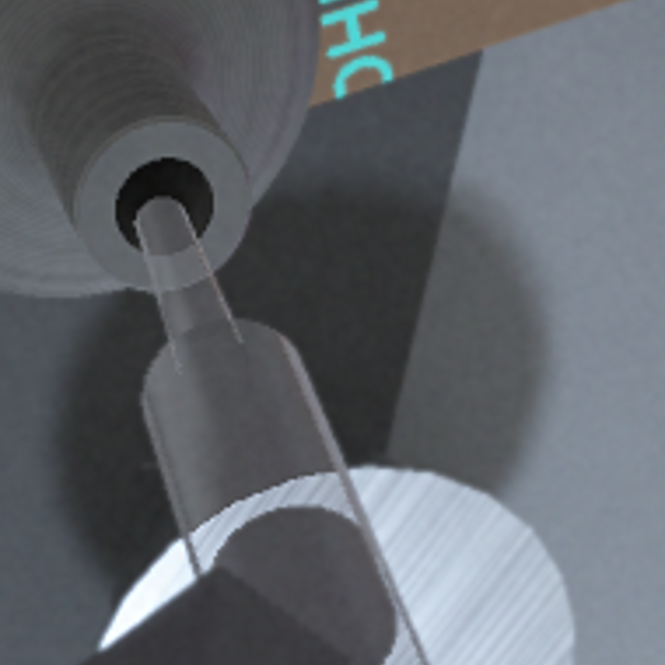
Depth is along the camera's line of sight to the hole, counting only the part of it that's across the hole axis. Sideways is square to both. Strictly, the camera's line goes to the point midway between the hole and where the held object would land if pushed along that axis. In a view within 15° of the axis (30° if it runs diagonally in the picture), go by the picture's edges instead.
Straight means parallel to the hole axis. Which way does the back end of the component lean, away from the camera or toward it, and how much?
Away from the camera, 4 degrees.

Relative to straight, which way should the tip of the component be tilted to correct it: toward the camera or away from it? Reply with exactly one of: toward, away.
away

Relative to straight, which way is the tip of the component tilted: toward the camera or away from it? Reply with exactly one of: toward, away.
toward

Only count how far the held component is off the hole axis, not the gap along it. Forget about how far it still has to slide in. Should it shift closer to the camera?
No

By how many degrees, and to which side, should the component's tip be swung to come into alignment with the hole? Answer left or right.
5 degrees, left

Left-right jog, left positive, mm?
-0.8 mm

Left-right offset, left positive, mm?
0.8 mm

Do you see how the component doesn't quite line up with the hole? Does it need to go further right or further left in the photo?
It needs to go further right.
